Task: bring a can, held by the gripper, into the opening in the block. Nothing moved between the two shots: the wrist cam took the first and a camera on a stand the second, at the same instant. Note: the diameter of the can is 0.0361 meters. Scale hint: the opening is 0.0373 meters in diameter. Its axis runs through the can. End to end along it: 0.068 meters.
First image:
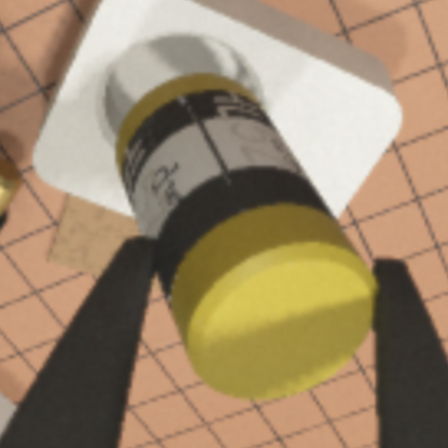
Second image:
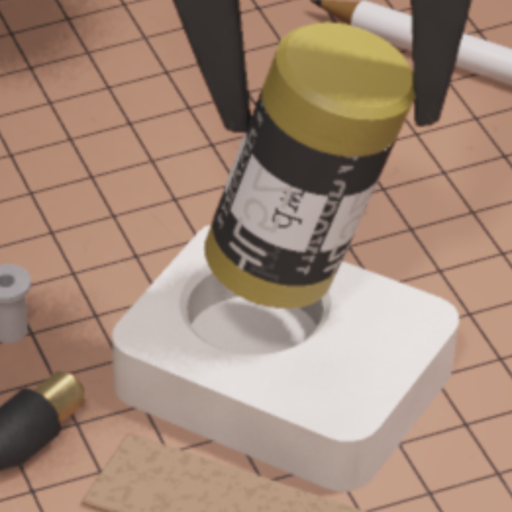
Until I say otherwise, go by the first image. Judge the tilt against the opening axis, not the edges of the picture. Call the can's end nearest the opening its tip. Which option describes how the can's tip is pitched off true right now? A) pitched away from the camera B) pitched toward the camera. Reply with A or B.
A

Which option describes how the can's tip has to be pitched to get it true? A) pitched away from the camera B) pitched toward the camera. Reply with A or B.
B

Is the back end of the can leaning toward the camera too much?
Yes

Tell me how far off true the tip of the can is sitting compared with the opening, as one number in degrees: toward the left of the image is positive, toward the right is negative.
15°

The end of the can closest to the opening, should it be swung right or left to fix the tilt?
It should be swung right.

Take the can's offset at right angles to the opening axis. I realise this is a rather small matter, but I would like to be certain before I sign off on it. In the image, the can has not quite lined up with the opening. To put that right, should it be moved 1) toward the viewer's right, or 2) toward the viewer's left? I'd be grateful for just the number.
2

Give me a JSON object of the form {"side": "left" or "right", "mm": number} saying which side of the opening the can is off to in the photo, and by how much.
{"side": "right", "mm": 3}
